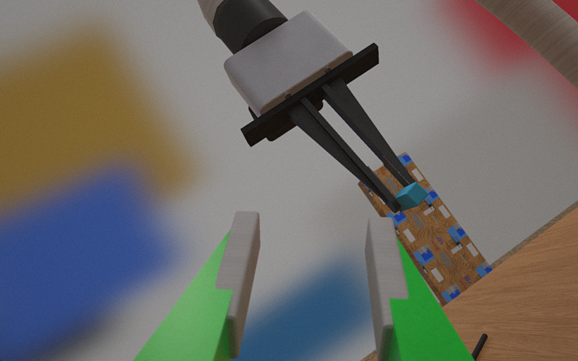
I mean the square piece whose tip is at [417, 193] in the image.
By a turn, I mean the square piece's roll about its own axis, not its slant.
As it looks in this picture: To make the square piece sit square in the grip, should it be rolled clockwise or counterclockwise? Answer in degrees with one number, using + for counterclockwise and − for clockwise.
-12
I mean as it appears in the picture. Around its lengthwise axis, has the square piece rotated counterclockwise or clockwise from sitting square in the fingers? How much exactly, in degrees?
12 deg counterclockwise
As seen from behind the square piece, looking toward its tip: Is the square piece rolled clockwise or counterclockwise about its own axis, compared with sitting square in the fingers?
clockwise
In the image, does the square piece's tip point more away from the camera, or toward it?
toward
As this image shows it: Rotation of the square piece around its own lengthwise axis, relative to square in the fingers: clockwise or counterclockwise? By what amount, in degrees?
12 deg counterclockwise
